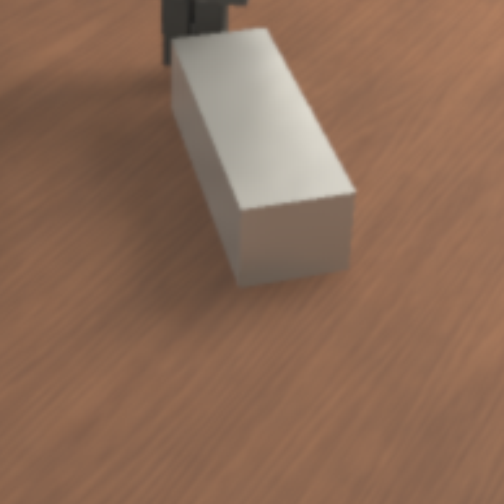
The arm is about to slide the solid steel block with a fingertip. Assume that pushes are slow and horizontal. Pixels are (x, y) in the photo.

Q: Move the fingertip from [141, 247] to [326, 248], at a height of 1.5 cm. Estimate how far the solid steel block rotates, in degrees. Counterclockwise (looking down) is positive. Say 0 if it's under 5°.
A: 30
